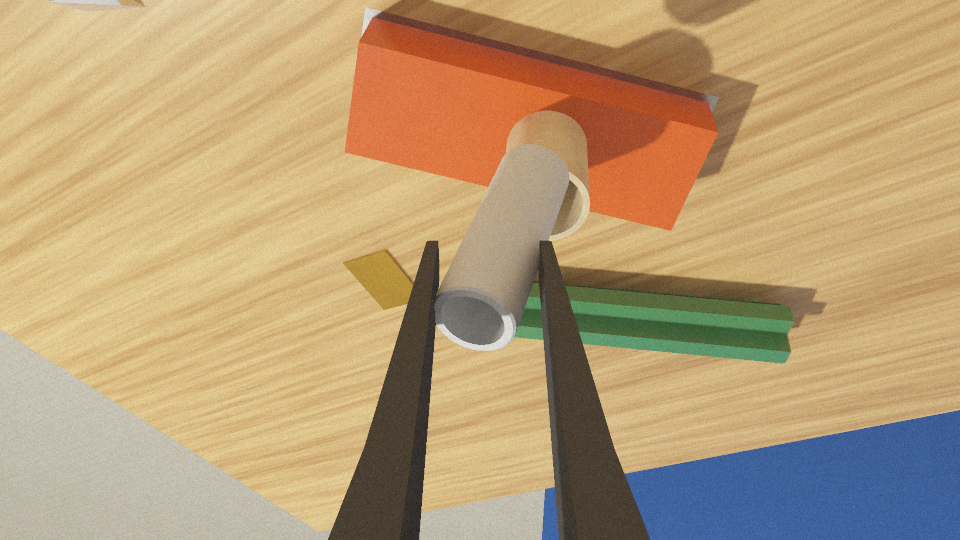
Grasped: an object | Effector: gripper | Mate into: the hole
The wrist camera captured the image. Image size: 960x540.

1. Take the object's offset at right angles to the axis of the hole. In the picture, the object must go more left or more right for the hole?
More right

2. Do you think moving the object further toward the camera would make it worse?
Yes

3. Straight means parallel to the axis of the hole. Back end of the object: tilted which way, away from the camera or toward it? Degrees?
Away from the camera, 3.7°

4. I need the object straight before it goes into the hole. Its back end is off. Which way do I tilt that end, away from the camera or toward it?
Toward the camera.

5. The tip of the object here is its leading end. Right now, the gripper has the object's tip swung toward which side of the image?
Right

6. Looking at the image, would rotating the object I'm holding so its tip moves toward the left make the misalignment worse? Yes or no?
No
